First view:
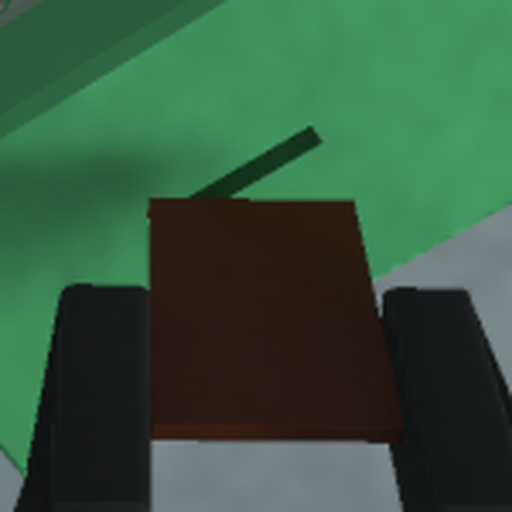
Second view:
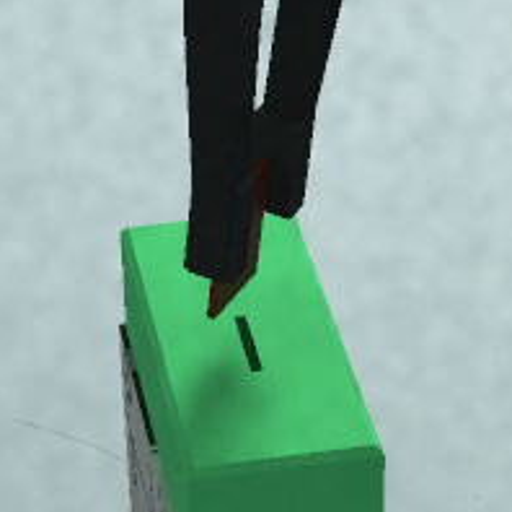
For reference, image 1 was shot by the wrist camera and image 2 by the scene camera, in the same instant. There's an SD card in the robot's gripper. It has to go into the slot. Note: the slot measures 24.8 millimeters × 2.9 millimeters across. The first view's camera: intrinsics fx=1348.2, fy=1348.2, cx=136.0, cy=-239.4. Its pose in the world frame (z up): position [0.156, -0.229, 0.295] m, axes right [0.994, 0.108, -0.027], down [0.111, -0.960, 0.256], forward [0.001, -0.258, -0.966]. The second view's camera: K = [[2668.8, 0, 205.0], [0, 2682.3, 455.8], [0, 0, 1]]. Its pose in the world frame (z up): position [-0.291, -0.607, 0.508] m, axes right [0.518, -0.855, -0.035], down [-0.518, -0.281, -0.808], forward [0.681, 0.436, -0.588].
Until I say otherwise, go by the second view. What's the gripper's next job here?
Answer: Tilt the SD card's rear end 7° left, pivoting on its leading end. Twist it 35° counterclockwise, as seen from its rear end. Shift the SD card 4 mm right and 3 mm closer to the camera. Then slide it straight in.
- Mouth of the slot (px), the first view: (233, 182)
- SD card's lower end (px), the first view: (250, 204)
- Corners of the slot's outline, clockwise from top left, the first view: (146, 221), (310, 125), (323, 142), (158, 238)
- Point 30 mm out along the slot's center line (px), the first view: (246, 342)
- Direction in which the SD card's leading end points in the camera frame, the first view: [0.00, -0.38, 0.93]
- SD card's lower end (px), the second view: (231, 295)
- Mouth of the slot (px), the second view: (248, 343)
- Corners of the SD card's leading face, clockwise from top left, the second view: (248, 270), (256, 273), (214, 320), (206, 317)
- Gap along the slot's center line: 12 mm
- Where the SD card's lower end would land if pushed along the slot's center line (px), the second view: (233, 336)
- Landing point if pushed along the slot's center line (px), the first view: (245, 149)
